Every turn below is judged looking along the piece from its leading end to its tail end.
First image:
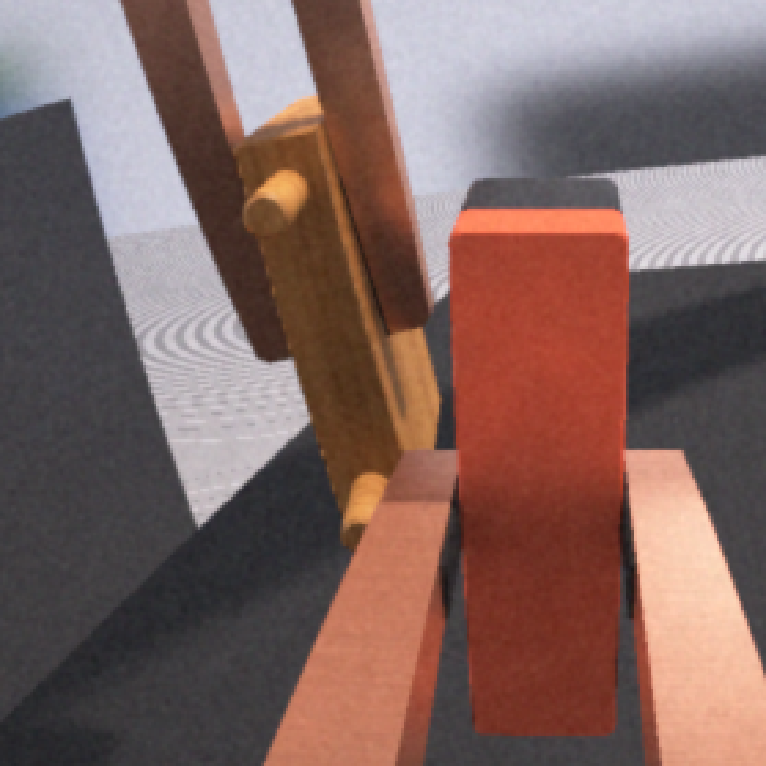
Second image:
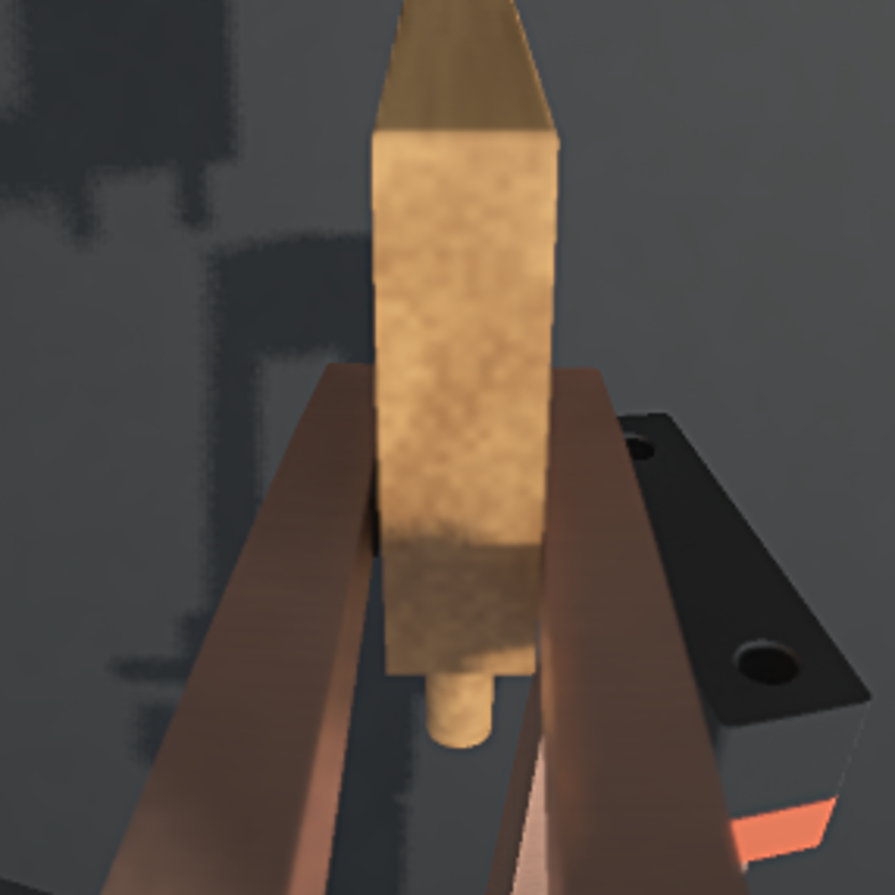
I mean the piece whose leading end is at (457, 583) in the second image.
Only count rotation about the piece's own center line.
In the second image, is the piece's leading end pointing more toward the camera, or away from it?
away

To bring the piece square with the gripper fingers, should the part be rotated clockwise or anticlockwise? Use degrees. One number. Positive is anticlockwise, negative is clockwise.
2

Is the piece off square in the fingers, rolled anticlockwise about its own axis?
no
